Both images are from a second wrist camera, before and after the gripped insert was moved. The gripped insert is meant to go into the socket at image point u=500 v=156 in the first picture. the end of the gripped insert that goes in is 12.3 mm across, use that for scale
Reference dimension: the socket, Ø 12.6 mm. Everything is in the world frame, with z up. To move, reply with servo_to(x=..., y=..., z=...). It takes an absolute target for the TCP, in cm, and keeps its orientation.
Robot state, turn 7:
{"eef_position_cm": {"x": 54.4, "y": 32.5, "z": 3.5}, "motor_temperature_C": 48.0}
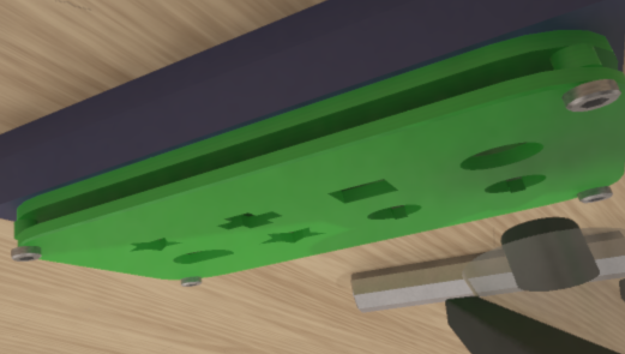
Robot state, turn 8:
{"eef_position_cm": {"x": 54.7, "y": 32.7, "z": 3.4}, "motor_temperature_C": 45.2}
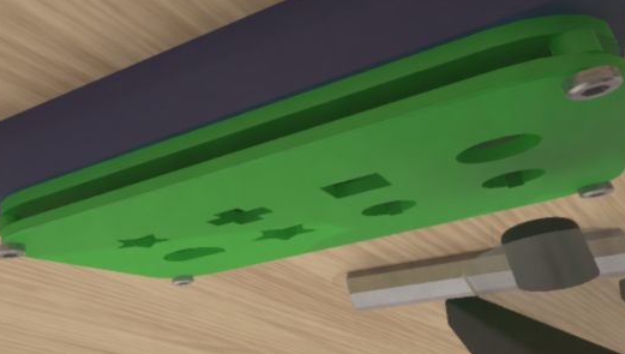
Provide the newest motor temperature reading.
45.2 C
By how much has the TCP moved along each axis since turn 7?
{"x": 0.3, "y": 0.2, "z": -0.1}
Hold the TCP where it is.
servo_to(x=54.7, y=32.7, z=3.4)
